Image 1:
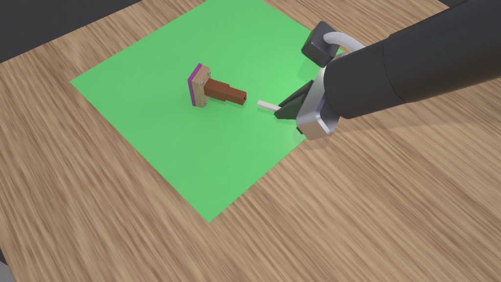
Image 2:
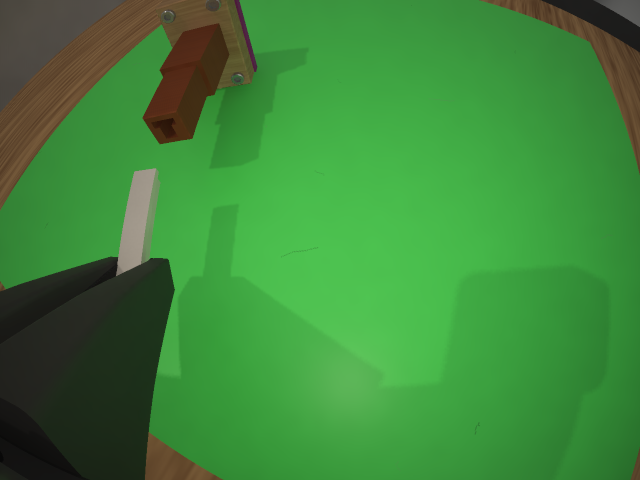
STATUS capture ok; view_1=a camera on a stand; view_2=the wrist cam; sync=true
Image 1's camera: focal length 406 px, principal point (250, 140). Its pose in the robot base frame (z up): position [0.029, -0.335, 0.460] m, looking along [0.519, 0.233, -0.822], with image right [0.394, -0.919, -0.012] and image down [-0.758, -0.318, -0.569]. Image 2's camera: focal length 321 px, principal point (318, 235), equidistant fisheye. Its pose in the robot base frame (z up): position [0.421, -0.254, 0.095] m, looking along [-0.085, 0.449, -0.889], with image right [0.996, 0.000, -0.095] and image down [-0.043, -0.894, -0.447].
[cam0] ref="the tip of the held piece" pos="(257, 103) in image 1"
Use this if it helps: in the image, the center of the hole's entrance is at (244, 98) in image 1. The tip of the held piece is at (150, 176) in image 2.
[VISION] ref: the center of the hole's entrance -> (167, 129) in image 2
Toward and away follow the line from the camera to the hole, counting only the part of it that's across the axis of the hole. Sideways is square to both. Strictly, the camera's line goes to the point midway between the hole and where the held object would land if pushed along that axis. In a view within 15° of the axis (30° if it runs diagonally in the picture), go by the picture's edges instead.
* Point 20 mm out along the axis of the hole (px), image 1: (258, 103)
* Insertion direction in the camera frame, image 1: [-0.92, -0.32, 0.23]
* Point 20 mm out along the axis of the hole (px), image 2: (150, 175)
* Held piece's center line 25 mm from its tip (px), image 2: (137, 252)
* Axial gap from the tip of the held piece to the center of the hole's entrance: 19.6 mm
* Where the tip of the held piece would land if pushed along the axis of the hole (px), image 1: (244, 99)
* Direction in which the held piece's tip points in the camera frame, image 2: [-0.06, -0.93, 0.37]
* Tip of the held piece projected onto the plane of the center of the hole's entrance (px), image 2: (166, 130)
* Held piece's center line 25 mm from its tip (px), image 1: (274, 109)
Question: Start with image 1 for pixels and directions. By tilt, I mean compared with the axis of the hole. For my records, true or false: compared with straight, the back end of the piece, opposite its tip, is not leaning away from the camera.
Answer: False
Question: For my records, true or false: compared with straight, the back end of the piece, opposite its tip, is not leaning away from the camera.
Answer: False
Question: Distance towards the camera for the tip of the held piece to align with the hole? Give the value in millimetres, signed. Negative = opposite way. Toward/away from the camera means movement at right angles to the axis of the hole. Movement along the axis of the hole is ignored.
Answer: 0.3
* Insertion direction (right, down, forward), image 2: [0.00, -0.89, 0.45]
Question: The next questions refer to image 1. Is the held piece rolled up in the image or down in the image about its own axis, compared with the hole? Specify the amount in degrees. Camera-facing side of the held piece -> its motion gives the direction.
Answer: Up, 5 deg
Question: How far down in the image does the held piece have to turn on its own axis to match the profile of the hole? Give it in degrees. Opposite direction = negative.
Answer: 5
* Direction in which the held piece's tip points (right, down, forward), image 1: [-0.94, -0.33, 0.13]
